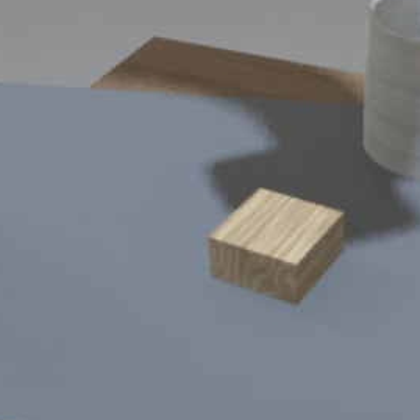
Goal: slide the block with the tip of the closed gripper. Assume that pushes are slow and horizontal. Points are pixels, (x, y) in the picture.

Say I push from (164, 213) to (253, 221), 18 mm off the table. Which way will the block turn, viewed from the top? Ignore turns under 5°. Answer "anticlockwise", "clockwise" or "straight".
clockwise
